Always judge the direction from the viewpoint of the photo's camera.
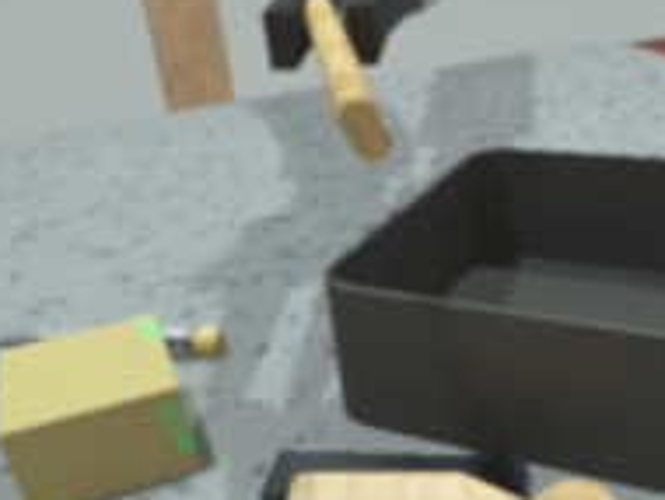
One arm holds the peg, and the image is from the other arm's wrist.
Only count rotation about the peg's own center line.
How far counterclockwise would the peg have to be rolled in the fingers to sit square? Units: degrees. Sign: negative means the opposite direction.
-22
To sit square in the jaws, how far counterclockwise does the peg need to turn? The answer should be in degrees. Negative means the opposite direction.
-22
